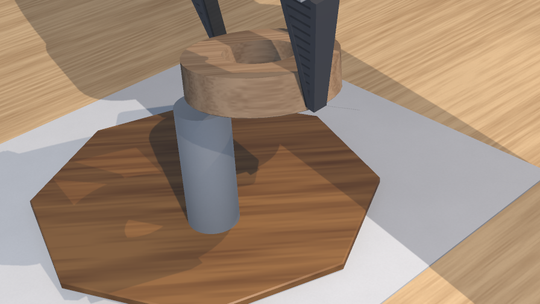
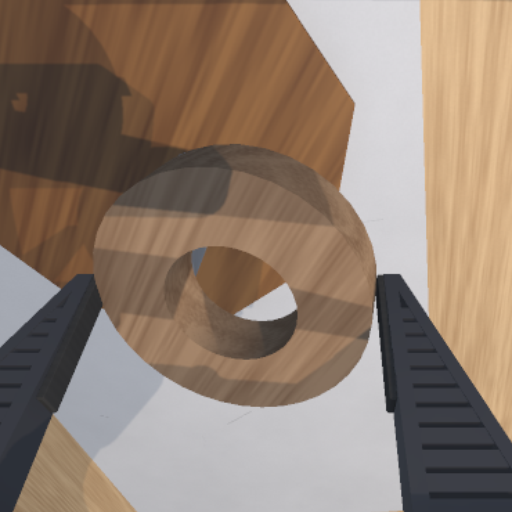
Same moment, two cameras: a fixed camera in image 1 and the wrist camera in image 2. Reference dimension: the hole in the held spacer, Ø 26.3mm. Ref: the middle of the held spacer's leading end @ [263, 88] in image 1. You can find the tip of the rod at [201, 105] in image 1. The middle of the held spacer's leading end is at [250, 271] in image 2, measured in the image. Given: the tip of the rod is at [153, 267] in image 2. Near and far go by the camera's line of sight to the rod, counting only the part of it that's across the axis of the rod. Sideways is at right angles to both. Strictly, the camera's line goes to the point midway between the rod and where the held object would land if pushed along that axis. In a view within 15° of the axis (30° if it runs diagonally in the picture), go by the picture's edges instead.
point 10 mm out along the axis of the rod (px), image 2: [140, 291]
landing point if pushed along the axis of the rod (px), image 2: [259, 233]
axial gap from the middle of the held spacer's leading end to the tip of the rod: 16.2 mm
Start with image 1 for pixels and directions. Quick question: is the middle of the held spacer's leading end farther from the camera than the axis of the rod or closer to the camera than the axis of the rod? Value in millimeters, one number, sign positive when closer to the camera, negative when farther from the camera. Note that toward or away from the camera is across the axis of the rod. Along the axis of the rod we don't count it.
19.8
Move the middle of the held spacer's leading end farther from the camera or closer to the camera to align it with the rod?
farther
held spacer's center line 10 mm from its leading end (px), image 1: [260, 61]
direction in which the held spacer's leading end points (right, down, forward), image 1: [0.07, 0.91, 0.41]
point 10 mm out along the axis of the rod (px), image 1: [198, 82]
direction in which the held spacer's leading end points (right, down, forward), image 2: [0.15, -0.55, 0.82]
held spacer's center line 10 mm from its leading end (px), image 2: [235, 297]
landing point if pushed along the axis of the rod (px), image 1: [265, 128]
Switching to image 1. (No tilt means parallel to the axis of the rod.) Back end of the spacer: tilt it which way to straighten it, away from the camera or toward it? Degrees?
Toward the camera, 10°
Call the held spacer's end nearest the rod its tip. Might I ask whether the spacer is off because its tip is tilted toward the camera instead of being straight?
Yes
